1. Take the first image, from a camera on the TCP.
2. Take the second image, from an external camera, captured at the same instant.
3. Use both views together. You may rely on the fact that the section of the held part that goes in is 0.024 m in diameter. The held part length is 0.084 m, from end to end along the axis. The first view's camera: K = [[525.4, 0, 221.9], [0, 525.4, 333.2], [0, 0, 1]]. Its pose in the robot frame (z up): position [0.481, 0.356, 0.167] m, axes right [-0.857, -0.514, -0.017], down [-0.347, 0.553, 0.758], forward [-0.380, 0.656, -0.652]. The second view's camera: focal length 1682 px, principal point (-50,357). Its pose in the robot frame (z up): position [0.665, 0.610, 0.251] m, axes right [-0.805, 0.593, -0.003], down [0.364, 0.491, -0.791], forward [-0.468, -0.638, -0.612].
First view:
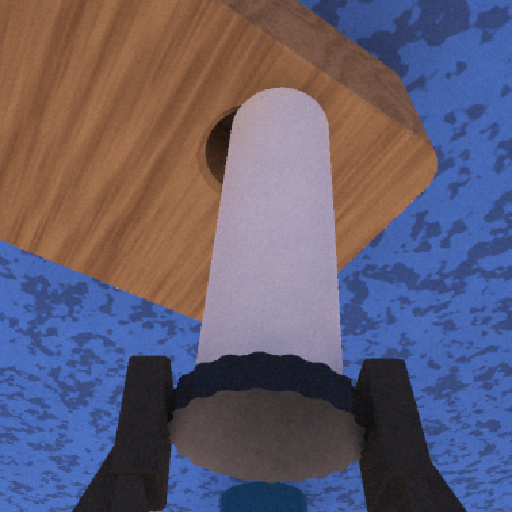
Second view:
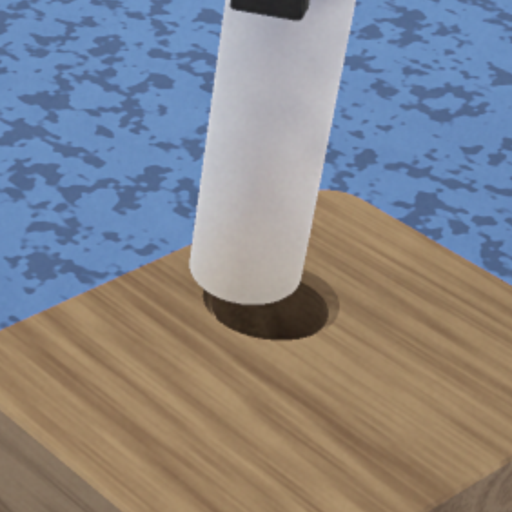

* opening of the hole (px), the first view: (252,157)
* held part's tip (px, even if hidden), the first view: (279,133)
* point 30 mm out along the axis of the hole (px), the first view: (254,230)
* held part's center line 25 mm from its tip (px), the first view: (276,195)
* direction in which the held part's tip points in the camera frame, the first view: [0.09, -0.78, 0.61]
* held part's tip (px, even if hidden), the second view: (244,271)
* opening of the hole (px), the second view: (270,299)
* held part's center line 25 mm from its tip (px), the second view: (260,178)
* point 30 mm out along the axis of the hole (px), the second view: (287,178)
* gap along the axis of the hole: 1.1 mm
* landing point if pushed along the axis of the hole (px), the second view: (244,275)
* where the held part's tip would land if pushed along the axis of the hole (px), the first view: (279,130)

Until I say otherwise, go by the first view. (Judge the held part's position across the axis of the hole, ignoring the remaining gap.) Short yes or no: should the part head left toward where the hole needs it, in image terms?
Yes

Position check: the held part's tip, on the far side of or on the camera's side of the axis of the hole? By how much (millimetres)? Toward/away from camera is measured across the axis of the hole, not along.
6.6 mm to the camera's side

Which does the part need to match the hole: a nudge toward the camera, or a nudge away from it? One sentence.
It needs a nudge away from the camera.

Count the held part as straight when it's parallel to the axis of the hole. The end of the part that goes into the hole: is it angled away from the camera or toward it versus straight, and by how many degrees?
Toward the camera, 2°

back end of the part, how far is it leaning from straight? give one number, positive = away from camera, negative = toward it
+2°

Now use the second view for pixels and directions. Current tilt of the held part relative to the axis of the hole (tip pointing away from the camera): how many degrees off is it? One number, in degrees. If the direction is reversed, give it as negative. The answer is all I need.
5

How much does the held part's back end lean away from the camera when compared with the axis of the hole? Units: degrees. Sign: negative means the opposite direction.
-5

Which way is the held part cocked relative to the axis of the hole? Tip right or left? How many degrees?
2 deg left

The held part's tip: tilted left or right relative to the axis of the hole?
left
